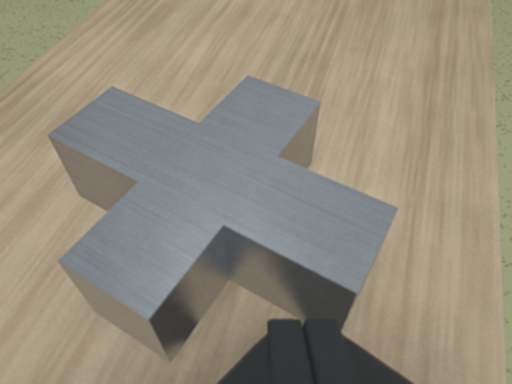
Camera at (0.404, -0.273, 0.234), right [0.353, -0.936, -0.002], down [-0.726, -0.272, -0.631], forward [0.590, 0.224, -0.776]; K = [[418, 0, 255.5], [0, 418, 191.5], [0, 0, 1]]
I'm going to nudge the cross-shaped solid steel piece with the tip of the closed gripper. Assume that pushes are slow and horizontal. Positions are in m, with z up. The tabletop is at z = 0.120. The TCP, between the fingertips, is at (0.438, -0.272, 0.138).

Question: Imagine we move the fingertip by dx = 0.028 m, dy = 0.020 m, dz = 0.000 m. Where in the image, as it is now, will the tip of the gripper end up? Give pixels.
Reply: (261, 225)

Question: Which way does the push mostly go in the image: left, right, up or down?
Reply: up

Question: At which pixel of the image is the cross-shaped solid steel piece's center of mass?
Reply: (213, 200)

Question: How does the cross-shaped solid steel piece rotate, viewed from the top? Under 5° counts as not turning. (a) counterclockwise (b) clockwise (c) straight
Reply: a

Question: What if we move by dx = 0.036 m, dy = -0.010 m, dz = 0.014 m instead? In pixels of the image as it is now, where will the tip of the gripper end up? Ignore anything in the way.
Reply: (388, 202)

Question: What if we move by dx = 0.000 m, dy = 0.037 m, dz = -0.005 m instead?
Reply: (162, 304)

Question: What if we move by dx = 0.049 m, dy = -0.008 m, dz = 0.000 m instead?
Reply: (377, 200)
